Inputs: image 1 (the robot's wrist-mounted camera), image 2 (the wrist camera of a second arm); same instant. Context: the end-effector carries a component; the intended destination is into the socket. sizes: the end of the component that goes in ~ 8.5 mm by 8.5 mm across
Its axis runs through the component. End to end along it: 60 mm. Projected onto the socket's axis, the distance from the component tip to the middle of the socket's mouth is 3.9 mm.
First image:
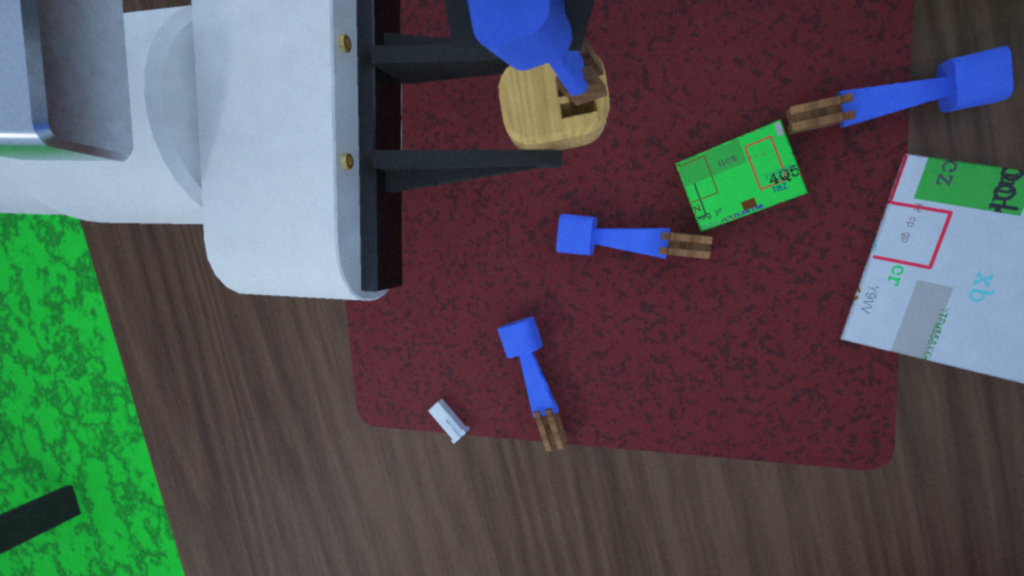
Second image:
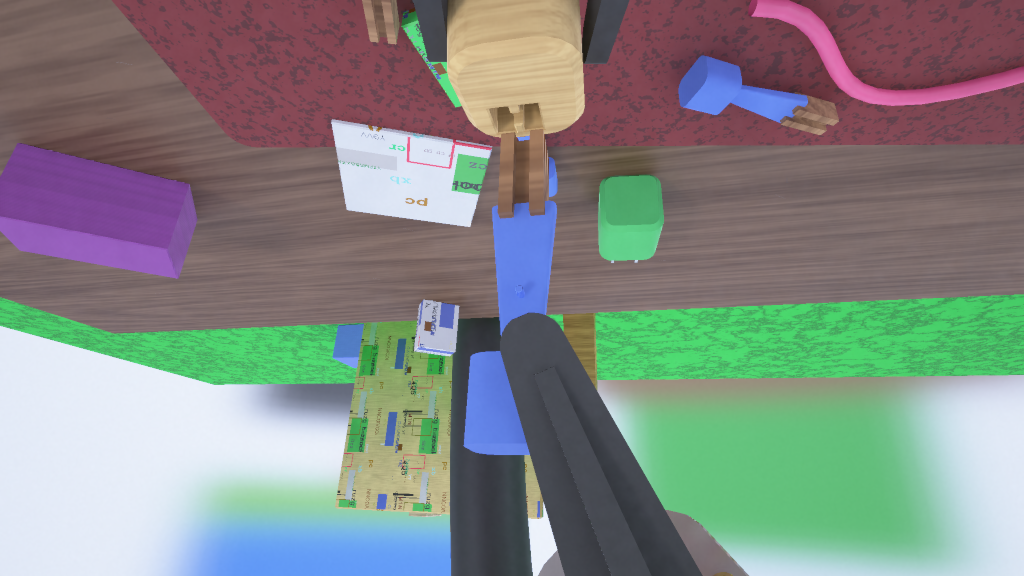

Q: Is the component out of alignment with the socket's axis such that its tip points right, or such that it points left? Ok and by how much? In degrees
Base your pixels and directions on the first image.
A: 14° right
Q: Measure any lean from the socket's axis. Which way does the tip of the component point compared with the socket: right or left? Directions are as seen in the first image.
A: Right
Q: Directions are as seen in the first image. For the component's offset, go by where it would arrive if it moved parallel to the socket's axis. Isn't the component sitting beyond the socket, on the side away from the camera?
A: Yes
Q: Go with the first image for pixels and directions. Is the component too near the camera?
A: No
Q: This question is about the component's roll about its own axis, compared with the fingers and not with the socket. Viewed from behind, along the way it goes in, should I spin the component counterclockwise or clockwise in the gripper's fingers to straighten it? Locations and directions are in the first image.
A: clockwise
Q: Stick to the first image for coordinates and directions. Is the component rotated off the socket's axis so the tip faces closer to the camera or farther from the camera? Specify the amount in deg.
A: 4° farther
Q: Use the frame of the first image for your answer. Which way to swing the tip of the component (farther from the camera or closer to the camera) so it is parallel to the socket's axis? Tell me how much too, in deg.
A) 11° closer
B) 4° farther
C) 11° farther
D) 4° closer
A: D
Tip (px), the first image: (589, 85)
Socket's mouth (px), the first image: (576, 96)
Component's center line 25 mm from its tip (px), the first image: (564, 56)
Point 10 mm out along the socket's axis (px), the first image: (577, 85)
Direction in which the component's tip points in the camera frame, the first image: [0.37, -0.13, 0.92]
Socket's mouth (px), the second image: (516, 119)
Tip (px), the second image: (525, 145)
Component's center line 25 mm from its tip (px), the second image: (523, 250)
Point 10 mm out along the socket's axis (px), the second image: (518, 166)
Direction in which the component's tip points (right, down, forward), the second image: [0.03, -0.91, 0.42]
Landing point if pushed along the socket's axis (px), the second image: (525, 127)
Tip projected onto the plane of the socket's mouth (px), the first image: (588, 89)
